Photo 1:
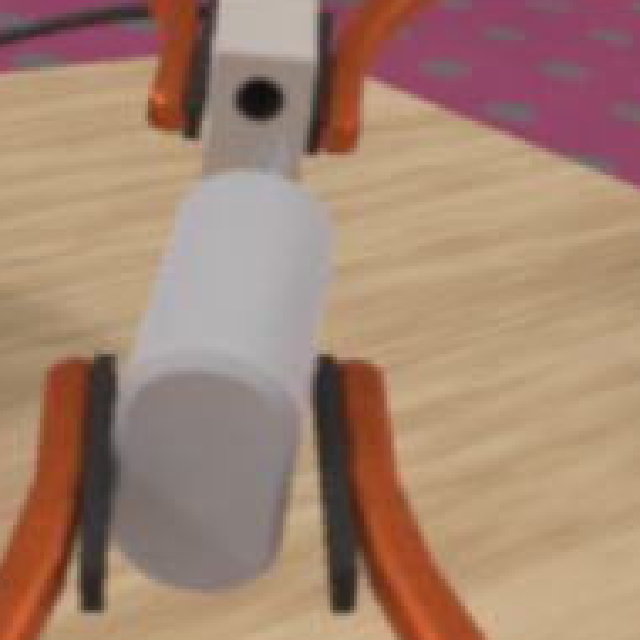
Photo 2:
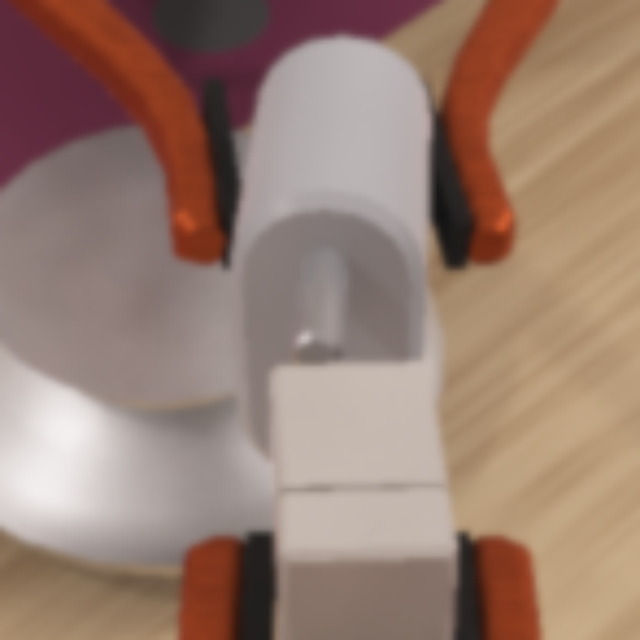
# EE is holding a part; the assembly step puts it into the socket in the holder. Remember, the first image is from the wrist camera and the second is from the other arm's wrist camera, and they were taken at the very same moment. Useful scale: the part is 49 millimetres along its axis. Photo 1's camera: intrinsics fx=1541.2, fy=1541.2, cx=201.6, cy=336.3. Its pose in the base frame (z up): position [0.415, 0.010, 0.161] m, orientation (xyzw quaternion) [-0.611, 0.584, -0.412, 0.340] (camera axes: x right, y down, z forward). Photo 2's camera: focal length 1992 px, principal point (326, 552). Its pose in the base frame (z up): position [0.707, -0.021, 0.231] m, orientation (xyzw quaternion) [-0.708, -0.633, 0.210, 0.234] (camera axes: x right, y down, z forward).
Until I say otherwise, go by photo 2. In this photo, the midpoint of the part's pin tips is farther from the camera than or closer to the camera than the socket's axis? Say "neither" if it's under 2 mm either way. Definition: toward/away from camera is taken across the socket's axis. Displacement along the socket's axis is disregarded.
neither
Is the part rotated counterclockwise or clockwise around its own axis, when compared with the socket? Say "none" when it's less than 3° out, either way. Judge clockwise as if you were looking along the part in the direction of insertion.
none
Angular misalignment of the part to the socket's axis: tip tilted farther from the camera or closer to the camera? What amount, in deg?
1° closer
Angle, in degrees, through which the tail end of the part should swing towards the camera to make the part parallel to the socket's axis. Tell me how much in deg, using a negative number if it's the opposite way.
1
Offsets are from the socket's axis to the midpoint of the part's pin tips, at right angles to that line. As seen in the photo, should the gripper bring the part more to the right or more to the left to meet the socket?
It should bring it more to the right.
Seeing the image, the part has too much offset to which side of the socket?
The left
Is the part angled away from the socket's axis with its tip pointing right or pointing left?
left
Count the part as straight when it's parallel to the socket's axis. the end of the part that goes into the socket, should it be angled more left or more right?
right
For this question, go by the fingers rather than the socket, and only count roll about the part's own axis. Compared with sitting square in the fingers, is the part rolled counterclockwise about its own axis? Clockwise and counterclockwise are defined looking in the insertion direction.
no
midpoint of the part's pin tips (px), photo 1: (266, 213)
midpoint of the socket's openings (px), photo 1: (251, 164)
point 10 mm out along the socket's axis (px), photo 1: (248, 207)
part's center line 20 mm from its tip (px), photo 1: (242, 310)
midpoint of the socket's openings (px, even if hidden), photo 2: (348, 515)
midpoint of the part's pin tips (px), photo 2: (317, 444)
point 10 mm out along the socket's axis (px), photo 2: (342, 445)
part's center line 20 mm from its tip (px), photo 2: (330, 322)
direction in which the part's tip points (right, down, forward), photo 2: [-0.06, 0.64, -0.77]
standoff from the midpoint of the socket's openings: 10.5 mm
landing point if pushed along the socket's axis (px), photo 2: (323, 518)
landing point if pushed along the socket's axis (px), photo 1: (268, 167)
